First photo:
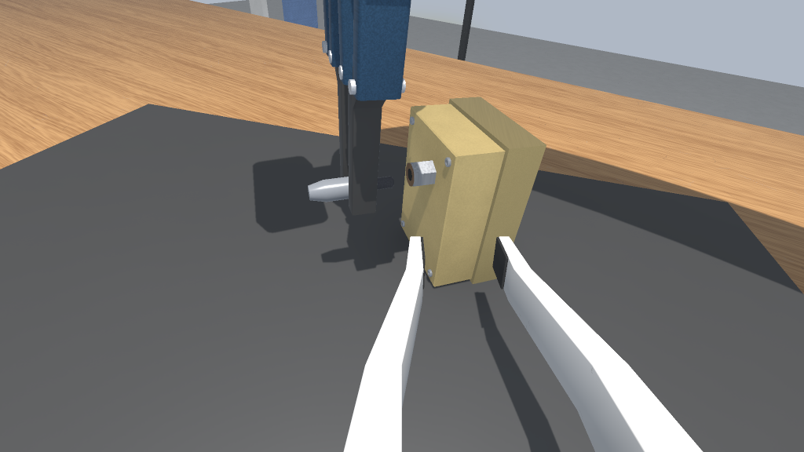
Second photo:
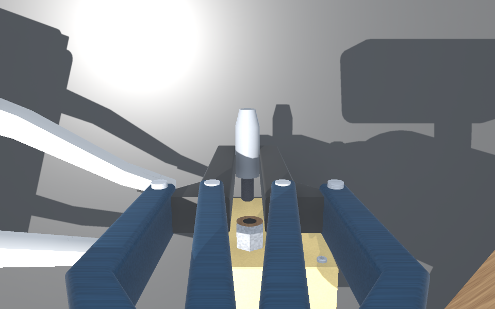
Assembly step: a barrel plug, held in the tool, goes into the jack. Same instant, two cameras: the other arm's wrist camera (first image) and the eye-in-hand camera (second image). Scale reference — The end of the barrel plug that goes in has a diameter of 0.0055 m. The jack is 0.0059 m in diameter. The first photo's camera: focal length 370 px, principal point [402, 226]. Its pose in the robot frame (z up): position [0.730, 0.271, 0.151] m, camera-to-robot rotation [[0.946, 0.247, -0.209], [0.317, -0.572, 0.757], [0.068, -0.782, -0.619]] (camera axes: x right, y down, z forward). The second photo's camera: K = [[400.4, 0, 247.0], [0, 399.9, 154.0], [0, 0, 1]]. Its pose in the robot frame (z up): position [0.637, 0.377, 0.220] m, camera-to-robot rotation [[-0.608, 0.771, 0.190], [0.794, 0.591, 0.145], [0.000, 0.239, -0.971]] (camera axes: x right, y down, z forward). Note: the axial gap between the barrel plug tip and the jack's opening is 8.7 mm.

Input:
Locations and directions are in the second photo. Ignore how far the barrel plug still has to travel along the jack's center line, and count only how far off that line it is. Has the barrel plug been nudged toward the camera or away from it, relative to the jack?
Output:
Away from it
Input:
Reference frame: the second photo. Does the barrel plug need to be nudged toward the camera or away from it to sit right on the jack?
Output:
Toward it
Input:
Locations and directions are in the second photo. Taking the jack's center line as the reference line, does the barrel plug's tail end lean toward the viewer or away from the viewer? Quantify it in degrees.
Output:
1 degree away
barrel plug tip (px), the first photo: [393, 181]
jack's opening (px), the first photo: [409, 174]
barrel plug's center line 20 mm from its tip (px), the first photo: [351, 187]
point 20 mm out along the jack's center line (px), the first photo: [369, 179]
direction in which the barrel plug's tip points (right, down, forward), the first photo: [0.94, -0.16, 0.29]
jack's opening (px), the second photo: [249, 221]
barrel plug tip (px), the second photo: [247, 200]
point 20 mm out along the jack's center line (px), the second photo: [249, 176]
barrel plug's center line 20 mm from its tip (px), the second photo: [247, 154]
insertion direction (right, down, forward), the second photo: [0.00, 0.97, 0.24]
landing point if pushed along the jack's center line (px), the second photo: [247, 219]
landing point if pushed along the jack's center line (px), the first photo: [410, 179]
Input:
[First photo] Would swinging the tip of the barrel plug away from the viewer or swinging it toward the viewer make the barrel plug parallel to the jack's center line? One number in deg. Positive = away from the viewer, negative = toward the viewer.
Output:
0
